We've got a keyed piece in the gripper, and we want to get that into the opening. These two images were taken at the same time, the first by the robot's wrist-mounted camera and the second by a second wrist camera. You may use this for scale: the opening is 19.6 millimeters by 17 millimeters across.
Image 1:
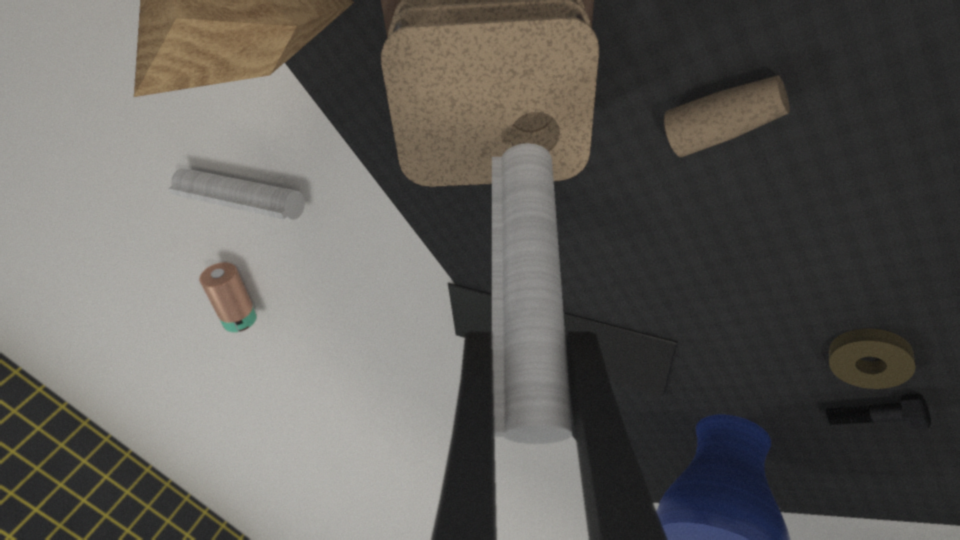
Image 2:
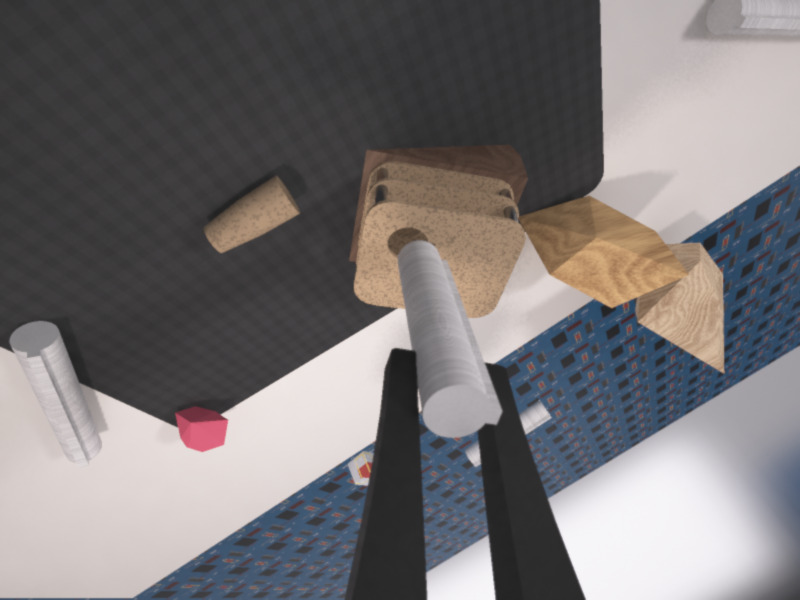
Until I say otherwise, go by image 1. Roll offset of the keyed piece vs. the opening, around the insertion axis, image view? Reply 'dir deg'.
cw 3
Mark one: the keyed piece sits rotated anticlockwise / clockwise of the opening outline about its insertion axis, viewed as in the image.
clockwise
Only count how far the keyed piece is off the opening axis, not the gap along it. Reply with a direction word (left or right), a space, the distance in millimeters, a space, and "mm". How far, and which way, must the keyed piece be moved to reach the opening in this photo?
right 3.9 mm
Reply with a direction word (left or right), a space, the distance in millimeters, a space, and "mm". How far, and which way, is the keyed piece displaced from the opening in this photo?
left 3.9 mm
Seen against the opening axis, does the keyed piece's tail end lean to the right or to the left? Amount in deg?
left, 3°
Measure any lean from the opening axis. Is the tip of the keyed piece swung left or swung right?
It's swung right.
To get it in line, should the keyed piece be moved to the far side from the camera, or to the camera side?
To the camera side, 2.1 mm.
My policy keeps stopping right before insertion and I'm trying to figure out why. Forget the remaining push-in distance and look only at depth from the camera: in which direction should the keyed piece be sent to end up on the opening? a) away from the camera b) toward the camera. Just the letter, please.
b
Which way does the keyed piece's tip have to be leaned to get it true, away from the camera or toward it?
Away
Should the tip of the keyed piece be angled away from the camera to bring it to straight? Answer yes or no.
yes
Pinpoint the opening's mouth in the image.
(534, 134)
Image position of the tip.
(526, 162)
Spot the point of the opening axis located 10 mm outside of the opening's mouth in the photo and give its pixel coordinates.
(536, 150)
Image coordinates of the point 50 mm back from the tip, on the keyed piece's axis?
(531, 297)
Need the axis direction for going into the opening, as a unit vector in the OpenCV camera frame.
[0.00, -0.68, 0.73]
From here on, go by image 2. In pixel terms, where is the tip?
(418, 260)
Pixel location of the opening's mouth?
(407, 244)
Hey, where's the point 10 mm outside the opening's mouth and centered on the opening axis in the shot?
(408, 259)
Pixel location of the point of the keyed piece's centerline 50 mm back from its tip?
(435, 328)
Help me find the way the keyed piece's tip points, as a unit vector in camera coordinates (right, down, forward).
[-0.07, -0.49, 0.87]
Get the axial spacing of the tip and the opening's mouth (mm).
12.5 mm
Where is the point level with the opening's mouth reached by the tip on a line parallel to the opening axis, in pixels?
(417, 240)
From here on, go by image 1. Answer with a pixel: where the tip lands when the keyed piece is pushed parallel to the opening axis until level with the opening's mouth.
(523, 142)
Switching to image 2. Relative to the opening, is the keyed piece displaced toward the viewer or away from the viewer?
Toward the viewer
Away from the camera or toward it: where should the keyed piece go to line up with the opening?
Away from it
